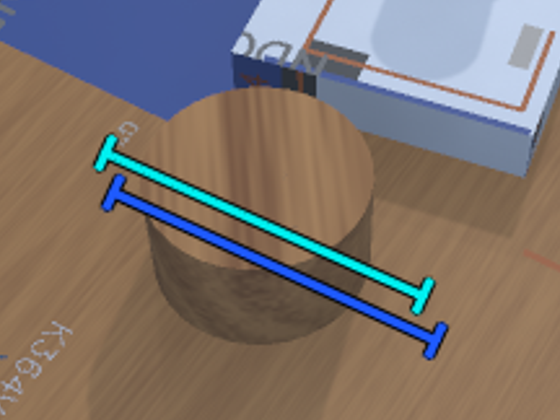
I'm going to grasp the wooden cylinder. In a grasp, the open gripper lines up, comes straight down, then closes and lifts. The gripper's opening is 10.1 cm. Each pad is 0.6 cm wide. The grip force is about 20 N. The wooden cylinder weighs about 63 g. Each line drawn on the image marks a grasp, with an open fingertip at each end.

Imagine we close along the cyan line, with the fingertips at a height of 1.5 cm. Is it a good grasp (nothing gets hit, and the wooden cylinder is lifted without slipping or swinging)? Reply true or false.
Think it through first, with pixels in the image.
Open fingertips: (105, 153) and (422, 296)
Way in: clear.
The fingers overlap it by 2.0 cm from their tips.
Width at the pads: 6.0 cm
Once gripped, the pads press on it head-on.
Weight: about 63 g
Center of mass: (259, 214), 0.1 cm horizontally from the middle of where it's gripped
The pads can hold that.
Answer: true
